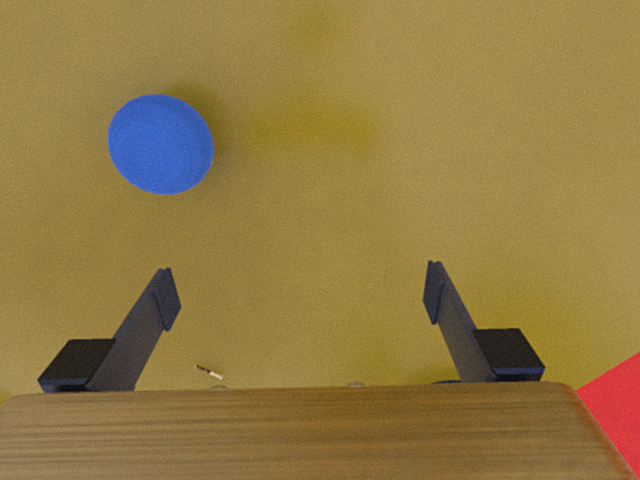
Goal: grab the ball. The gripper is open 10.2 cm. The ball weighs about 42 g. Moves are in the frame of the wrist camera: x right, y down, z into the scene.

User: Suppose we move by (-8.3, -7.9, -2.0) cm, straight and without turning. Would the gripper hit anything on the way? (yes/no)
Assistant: no

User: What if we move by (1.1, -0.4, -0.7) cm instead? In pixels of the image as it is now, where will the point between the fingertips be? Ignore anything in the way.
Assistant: (327, 275)

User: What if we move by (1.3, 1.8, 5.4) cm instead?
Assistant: (328, 305)

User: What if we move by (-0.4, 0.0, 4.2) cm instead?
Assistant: (296, 274)

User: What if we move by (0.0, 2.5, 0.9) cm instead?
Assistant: (301, 339)

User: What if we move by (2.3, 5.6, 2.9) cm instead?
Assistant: (351, 391)

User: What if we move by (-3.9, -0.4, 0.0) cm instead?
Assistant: (205, 273)

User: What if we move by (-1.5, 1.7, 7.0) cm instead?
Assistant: (282, 298)
